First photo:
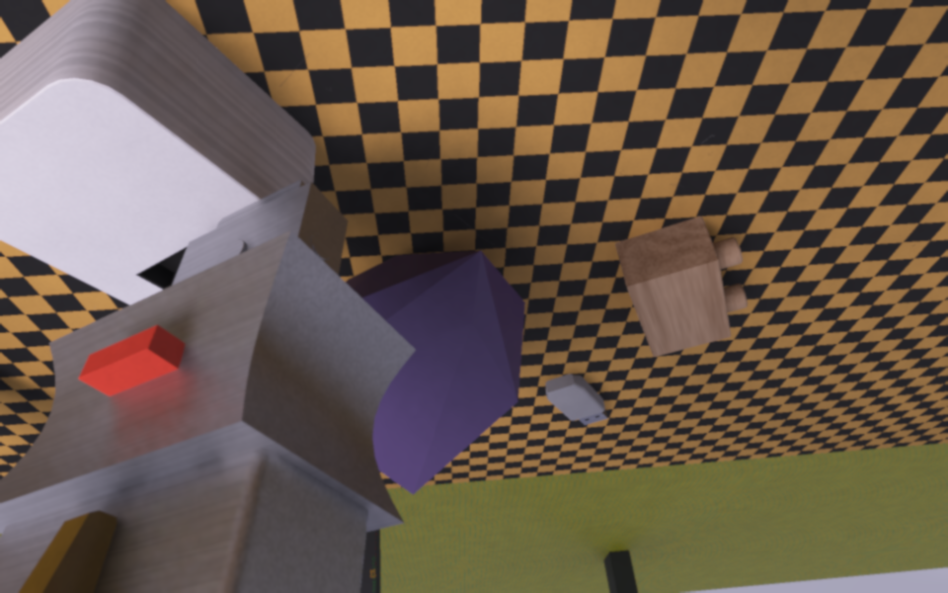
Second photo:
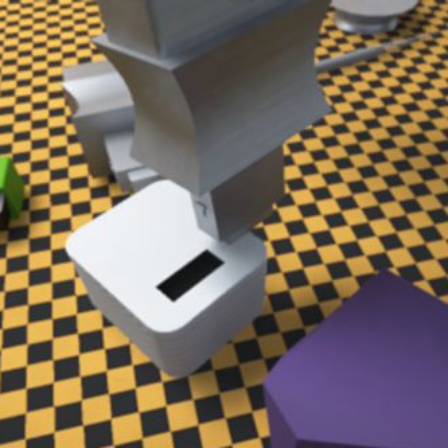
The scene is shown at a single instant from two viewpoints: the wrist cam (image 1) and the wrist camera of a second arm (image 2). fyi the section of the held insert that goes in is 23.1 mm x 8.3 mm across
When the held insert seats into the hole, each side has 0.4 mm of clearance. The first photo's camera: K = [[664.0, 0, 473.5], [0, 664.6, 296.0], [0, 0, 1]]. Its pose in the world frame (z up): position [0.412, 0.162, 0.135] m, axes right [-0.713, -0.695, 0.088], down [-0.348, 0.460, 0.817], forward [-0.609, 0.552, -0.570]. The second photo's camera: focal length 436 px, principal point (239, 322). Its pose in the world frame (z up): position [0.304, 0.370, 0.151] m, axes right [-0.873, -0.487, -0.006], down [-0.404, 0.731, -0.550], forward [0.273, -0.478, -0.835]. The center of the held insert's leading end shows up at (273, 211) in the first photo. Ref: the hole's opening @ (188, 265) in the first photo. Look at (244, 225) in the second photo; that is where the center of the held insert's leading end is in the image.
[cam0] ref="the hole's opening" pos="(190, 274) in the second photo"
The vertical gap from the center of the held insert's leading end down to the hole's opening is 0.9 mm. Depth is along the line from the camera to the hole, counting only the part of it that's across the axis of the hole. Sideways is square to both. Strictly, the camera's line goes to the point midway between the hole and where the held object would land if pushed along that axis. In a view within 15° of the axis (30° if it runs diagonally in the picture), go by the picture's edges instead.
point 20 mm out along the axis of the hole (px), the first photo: (174, 337)
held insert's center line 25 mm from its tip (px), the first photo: (247, 298)
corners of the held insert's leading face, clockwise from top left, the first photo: (222, 218), (300, 179), (324, 204), (248, 241)
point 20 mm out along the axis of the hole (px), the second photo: (184, 233)
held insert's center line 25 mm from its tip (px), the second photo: (236, 165)
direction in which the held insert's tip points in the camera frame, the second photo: [0.12, 0.61, 0.78]
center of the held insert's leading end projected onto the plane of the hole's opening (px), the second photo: (244, 226)
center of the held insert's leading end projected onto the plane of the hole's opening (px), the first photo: (273, 208)
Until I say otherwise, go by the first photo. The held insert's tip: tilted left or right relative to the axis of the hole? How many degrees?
7° right
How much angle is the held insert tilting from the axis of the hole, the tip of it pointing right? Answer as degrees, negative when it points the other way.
7
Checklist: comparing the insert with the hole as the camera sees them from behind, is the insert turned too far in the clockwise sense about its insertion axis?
Yes
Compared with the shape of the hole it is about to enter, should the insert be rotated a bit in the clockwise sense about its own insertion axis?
No
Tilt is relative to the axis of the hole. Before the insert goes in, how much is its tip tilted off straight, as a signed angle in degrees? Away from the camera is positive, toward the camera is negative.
+4°
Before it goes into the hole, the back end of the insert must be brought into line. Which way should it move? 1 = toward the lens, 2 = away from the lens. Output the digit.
2
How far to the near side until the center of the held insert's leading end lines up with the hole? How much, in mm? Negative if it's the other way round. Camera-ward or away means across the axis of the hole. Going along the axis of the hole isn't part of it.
-25.3
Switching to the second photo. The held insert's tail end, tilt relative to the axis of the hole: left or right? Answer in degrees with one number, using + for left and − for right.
6
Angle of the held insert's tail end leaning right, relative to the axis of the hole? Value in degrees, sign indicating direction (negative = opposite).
-6
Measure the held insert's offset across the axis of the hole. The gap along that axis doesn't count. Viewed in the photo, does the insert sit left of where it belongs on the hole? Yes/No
No
